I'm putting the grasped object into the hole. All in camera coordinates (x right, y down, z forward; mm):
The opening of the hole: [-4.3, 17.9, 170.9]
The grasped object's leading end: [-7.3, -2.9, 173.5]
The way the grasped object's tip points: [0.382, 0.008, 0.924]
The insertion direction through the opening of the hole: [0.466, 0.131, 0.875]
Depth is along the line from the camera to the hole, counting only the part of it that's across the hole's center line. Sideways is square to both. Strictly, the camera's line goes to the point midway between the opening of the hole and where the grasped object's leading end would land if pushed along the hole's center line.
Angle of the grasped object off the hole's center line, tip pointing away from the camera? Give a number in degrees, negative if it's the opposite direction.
+7
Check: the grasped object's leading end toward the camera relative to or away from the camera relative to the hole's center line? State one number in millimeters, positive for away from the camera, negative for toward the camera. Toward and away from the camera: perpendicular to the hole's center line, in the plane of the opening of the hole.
+6.7
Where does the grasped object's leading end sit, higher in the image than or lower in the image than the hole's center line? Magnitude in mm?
20.0 mm higher
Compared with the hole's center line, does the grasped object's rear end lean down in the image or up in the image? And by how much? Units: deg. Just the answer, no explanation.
6° down
